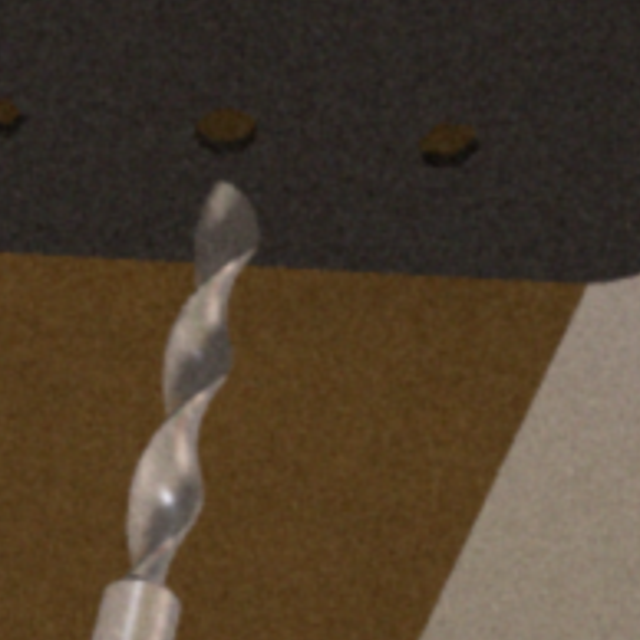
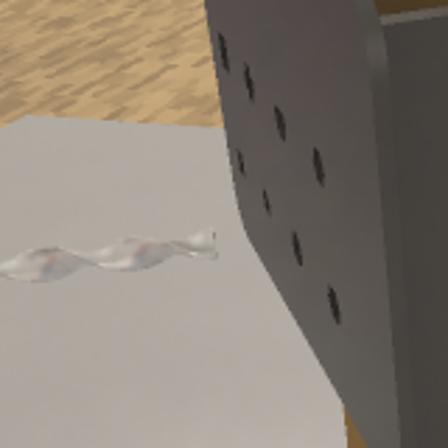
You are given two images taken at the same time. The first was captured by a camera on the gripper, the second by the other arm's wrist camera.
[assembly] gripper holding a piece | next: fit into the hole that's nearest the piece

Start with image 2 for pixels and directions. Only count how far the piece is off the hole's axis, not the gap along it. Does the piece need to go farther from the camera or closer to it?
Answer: Farther from the camera, by 1 mm.
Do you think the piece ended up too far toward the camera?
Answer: Yes
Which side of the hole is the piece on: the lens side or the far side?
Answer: the lens side
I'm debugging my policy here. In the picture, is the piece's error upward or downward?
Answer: Upward
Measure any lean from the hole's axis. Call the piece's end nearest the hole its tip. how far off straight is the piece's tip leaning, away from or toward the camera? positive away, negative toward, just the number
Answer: -11°
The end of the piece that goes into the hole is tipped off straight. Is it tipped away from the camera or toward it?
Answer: toward
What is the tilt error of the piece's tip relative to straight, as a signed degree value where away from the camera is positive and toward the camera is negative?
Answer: -11°
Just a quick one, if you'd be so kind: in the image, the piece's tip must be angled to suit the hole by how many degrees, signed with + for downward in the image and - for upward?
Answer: -4°
